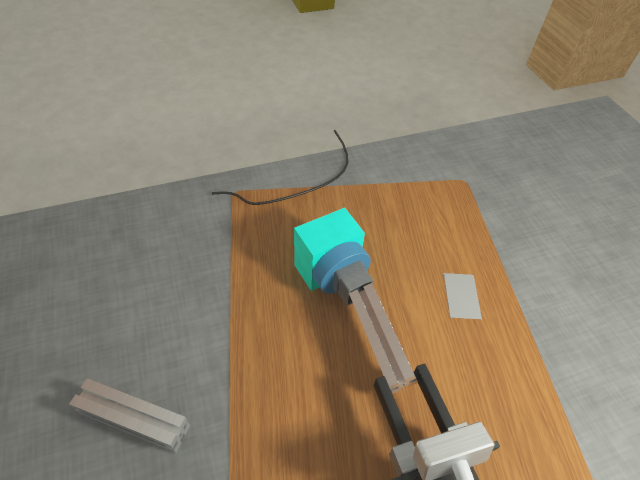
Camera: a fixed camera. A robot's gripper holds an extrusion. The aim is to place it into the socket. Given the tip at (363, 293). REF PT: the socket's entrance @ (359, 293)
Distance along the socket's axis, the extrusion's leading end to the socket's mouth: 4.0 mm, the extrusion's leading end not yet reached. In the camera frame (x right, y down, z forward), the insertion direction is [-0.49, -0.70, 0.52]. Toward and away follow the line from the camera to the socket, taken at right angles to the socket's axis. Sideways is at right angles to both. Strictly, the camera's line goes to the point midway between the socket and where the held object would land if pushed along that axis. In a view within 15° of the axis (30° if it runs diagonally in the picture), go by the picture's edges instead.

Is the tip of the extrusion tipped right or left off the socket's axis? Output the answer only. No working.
right
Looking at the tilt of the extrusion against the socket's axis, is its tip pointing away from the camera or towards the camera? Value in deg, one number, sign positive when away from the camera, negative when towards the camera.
5
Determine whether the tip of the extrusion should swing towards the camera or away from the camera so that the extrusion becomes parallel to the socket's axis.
towards
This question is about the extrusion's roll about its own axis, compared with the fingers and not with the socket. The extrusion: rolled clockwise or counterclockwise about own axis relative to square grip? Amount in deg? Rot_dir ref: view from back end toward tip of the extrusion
21 deg counterclockwise
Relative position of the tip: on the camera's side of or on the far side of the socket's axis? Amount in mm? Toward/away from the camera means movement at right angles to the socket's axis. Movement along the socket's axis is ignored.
Can't tell exactly from this view: somewhere between 11.0 mm to the camera's side and 2.0 mm to the far side. I'd look again from closer, or from another side.
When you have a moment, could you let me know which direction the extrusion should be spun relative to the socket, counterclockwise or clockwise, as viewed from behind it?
Clockwise
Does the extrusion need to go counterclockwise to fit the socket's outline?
No
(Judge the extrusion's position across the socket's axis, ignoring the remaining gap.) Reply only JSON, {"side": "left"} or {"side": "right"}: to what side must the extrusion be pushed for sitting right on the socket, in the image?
{"side": "left"}
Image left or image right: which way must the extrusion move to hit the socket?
Image left
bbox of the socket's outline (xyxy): [348, 281, 371, 304]
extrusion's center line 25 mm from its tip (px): (370, 310)
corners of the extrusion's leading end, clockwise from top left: (348, 293), (371, 282), (376, 293), (354, 303)
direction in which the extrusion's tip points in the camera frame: [-0.31, -0.75, 0.58]
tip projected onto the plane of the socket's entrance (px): (361, 290)
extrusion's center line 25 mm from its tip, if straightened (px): (374, 309)
